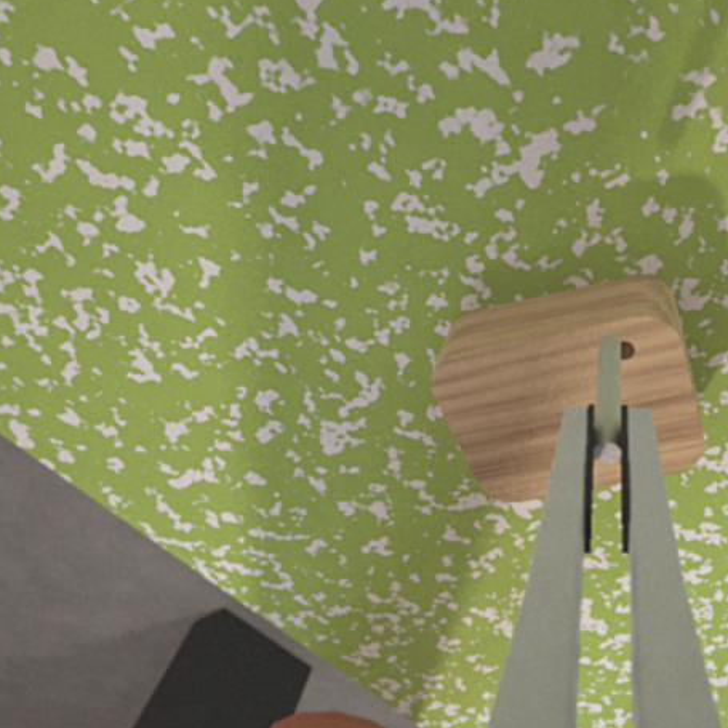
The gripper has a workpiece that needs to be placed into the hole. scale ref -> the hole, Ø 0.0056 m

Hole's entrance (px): (624, 350)
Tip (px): (610, 343)
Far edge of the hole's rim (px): (624, 359)
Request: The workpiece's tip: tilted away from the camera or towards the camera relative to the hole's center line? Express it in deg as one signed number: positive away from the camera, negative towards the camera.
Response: 0.3
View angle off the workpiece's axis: 31.7°
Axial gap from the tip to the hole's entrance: 9 mm
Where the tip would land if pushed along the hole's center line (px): (610, 325)
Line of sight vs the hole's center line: 32.6°
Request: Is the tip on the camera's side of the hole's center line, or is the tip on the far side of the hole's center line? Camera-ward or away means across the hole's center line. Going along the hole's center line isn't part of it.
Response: Camera's side
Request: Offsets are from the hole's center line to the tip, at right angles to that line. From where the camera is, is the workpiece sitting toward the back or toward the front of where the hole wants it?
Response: front
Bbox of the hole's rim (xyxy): [613, 341, 635, 359]
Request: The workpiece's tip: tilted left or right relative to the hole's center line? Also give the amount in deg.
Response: Right, 0.3°
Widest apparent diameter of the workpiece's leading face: 22 px
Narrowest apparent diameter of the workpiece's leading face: 18 px
